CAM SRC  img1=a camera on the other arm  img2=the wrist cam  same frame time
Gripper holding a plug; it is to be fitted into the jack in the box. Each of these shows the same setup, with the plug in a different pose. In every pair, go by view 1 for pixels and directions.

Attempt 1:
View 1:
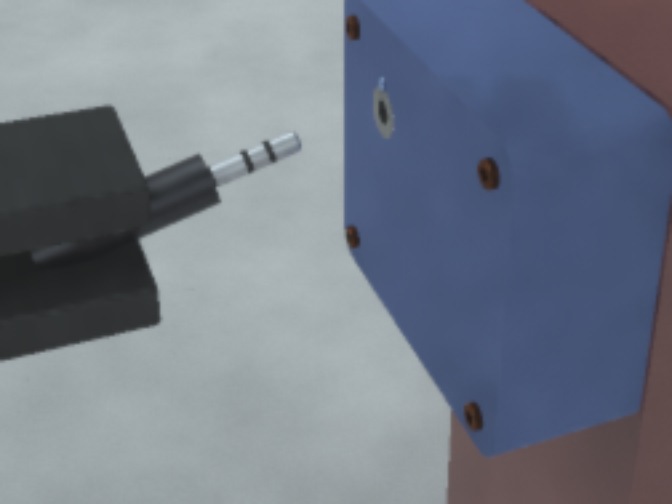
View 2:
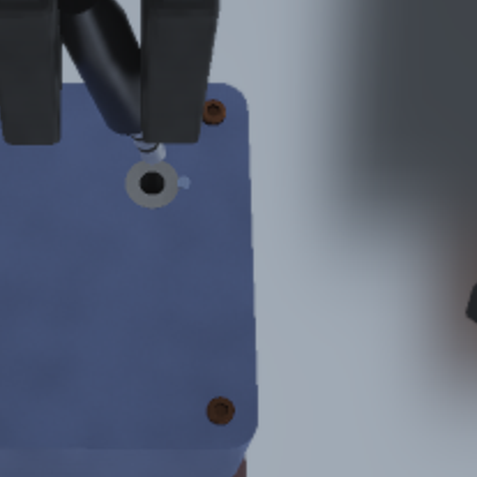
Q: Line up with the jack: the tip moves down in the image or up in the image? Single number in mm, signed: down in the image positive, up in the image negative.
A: -1.7

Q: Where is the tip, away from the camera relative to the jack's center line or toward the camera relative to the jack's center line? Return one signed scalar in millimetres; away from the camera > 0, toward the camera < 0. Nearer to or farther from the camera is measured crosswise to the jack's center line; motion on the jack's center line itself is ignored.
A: -2.2
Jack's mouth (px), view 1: (383, 112)
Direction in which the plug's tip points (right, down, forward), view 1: [0.89, -0.39, 0.25]
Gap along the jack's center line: 14.6 mm

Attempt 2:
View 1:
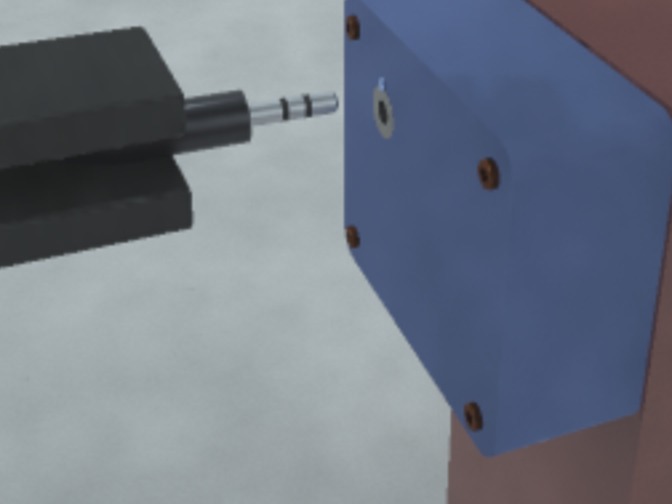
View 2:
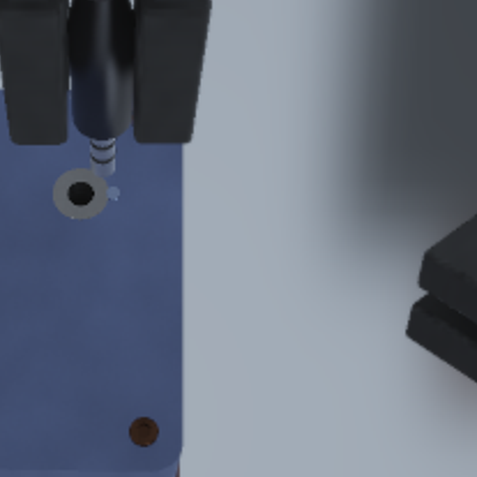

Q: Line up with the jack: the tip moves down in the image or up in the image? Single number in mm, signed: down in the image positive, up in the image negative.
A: 2.9

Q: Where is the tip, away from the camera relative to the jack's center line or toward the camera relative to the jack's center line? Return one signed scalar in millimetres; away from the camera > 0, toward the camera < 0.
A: -1.5
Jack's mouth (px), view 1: (383, 112)
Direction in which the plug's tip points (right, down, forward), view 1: [0.93, -0.15, 0.32]
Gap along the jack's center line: 7.6 mm
